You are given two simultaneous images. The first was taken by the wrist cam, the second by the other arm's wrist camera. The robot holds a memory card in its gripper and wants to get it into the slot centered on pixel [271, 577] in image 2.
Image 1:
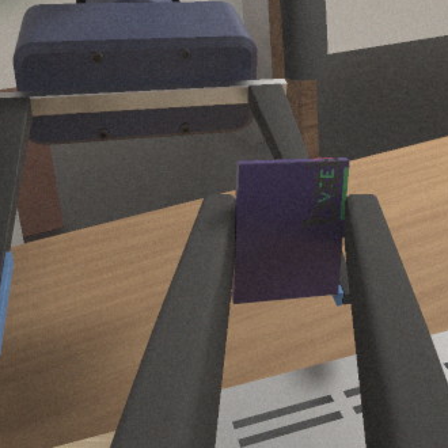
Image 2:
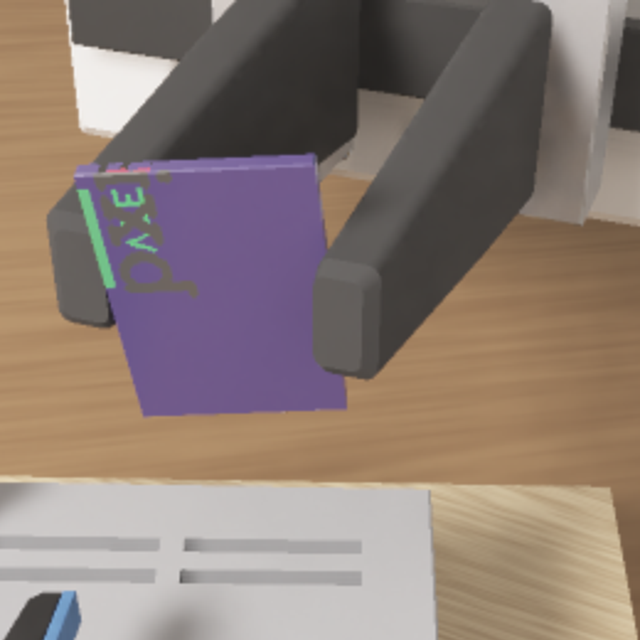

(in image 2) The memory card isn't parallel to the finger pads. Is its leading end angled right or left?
Right
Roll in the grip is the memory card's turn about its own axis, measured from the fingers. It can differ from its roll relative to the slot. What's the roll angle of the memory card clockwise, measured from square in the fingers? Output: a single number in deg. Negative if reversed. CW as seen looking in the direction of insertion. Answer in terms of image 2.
-16
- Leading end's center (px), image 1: (285, 297)
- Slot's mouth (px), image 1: (283, 411)
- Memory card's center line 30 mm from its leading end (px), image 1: (293, 169)
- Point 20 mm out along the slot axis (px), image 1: (279, 338)
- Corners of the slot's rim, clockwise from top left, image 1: (231, 421), (330, 394), (334, 401), (234, 429)
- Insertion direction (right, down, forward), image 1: [0.05, 0.96, 0.29]
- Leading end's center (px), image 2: (245, 408)
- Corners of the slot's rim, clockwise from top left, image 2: (180, 569), (361, 571), (361, 585), (178, 583)
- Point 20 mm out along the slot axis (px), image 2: (266, 470)
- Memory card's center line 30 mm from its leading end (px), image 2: (198, 182)
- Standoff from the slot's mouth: 30.0 mm
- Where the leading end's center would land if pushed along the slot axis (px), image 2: (255, 577)
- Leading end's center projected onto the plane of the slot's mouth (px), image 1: (292, 409)
